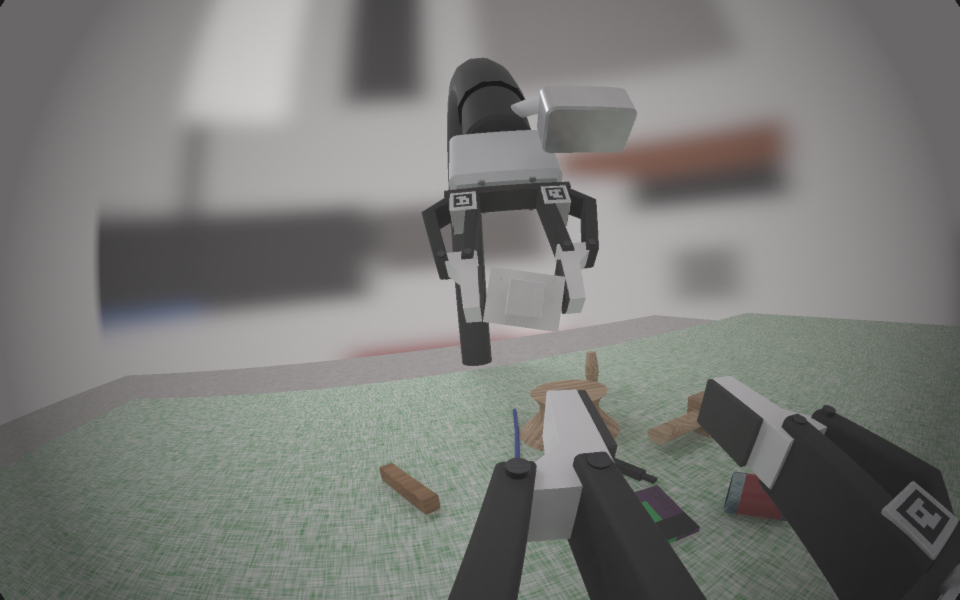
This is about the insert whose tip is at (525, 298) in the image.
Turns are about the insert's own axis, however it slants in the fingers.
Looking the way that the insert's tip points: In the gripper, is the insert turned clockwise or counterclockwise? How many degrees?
counterclockwise, 13°
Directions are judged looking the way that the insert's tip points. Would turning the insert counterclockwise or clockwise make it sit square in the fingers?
clockwise
